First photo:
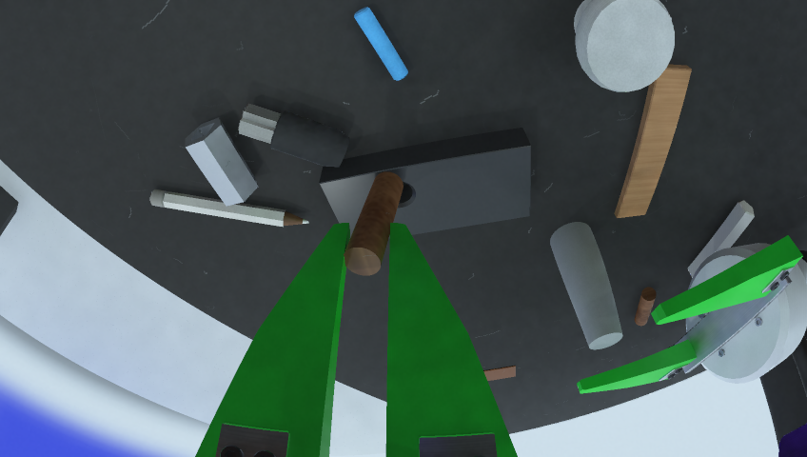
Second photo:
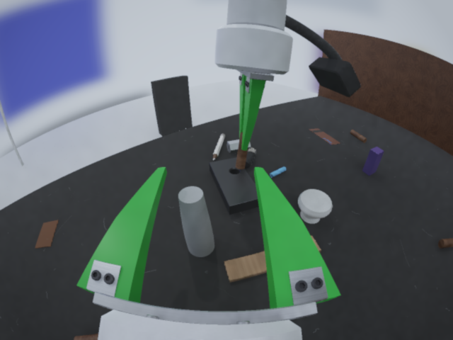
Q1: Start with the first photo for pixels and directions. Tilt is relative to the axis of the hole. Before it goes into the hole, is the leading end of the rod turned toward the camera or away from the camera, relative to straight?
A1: away

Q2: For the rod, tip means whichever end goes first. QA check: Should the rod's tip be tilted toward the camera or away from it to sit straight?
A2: The tip should be tilted 8° toward the camera.

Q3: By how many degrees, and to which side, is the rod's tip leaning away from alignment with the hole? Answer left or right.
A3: 10 degrees, right

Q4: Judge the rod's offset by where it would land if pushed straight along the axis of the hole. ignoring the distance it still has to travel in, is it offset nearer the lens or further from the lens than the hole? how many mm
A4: nearer the lens, 7.7 mm

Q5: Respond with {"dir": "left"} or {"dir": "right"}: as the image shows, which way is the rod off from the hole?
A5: {"dir": "left"}

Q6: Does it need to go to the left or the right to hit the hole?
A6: right

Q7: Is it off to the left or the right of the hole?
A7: left
